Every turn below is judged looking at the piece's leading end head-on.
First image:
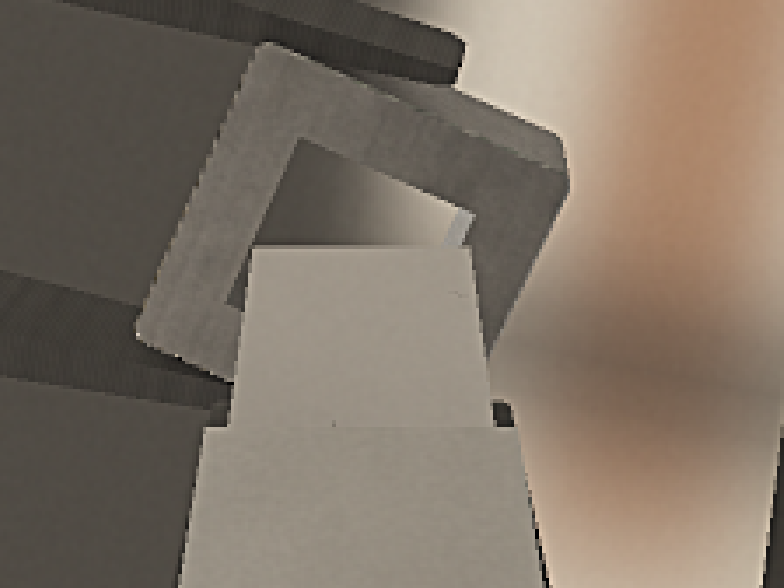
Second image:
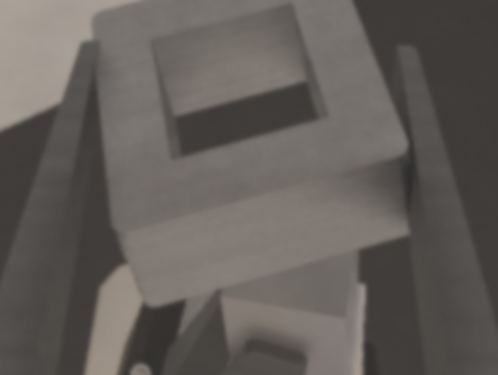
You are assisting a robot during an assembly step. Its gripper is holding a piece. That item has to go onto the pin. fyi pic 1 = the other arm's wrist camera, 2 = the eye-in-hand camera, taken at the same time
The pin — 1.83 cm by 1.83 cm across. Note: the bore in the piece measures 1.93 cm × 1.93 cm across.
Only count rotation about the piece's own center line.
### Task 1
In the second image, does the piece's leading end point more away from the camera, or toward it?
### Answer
away
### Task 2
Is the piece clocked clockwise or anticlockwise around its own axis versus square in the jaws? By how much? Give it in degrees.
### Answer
12° clockwise
